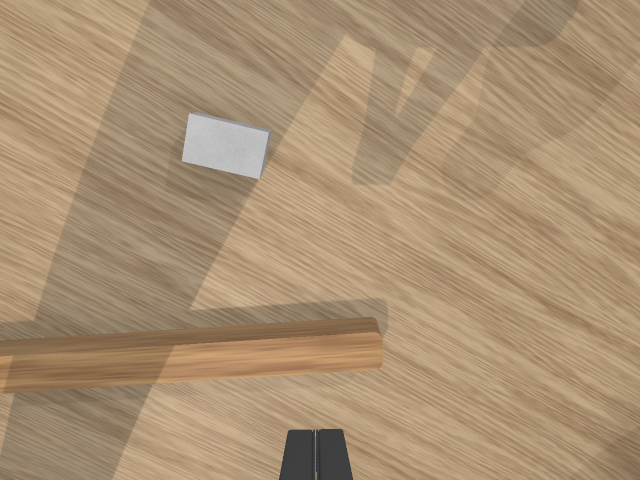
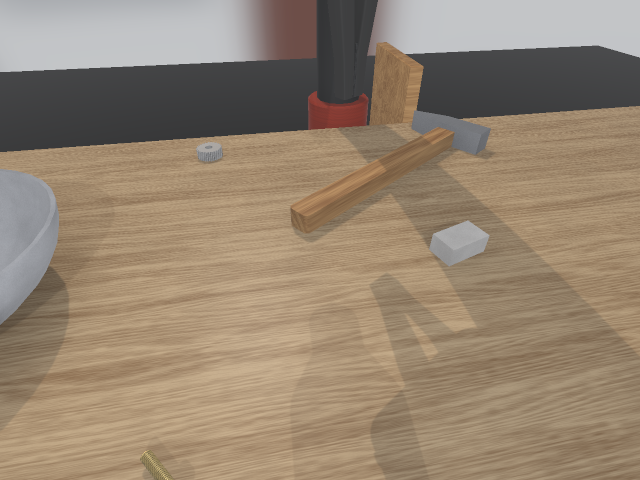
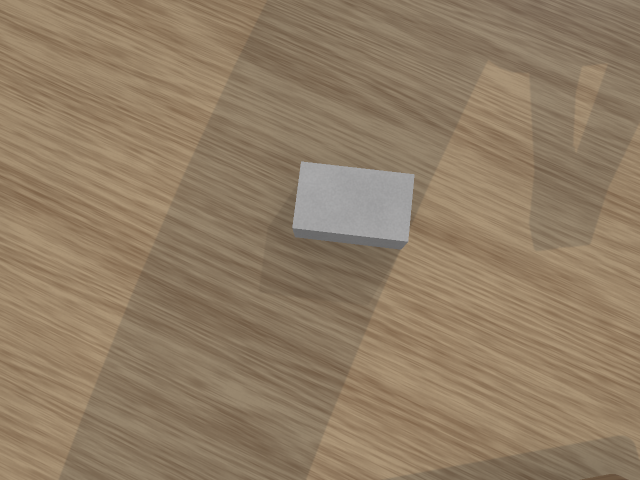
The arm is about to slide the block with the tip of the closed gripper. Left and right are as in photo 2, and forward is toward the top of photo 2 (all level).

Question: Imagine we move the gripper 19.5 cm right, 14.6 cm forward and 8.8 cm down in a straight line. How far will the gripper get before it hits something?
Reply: All the way
